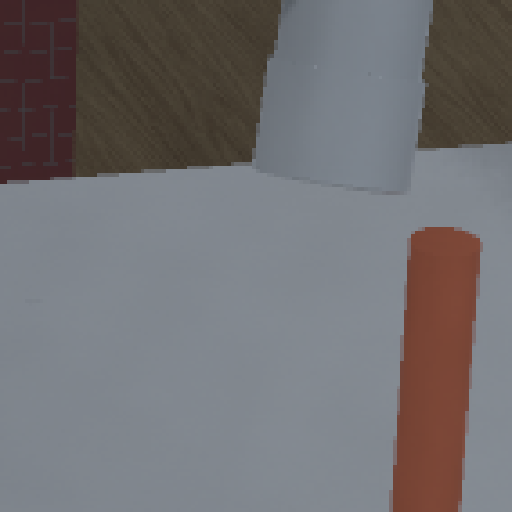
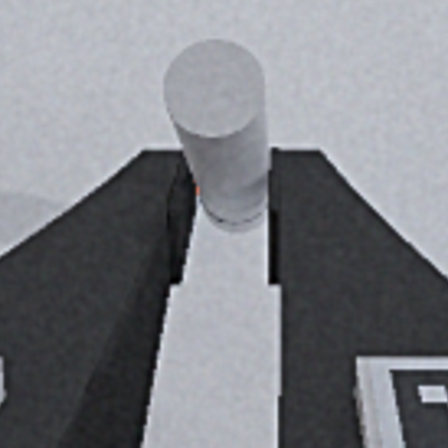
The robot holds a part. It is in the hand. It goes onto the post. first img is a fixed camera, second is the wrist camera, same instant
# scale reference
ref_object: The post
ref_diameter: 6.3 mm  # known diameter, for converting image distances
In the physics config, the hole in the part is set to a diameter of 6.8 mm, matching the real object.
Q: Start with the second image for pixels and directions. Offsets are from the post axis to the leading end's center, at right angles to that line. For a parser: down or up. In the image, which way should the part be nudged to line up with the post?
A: up
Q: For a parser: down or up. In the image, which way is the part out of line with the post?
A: down
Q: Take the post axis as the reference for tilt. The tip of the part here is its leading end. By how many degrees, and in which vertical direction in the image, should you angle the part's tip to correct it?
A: 4° down
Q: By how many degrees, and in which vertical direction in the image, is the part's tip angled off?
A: 4° up
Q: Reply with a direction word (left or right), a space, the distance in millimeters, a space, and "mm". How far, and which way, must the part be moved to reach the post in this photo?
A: left 2.4 mm
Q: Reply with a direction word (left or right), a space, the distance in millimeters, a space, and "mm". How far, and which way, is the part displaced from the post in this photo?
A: right 2.4 mm
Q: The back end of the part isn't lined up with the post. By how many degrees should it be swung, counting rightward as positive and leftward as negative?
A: +21°
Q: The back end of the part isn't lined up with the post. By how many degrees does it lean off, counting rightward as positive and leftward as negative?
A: -21°
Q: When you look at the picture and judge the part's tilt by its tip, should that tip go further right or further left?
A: The tip should go further left.
